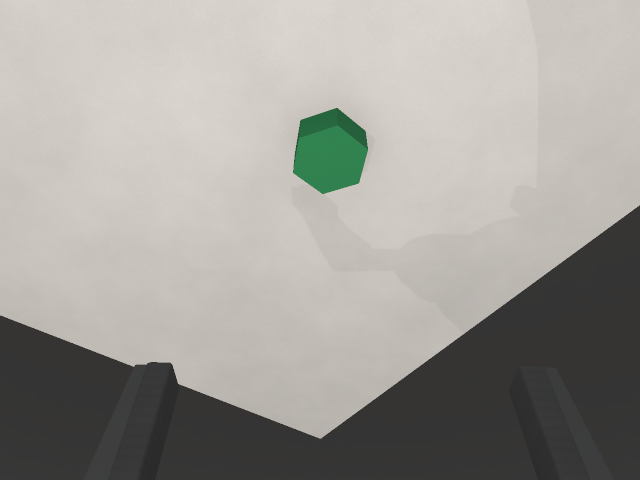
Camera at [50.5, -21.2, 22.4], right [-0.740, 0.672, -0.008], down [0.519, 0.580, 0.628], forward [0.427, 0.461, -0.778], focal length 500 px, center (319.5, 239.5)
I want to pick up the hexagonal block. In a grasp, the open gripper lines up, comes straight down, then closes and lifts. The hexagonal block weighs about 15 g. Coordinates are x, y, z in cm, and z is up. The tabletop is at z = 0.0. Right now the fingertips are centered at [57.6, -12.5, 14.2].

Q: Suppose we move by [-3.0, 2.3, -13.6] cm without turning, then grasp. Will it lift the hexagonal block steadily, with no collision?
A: No.

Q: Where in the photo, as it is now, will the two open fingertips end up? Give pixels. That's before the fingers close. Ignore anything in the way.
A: [320, 133] and [509, 134]

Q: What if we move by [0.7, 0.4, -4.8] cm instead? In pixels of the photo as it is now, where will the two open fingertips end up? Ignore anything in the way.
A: [205, 275] and [461, 277]
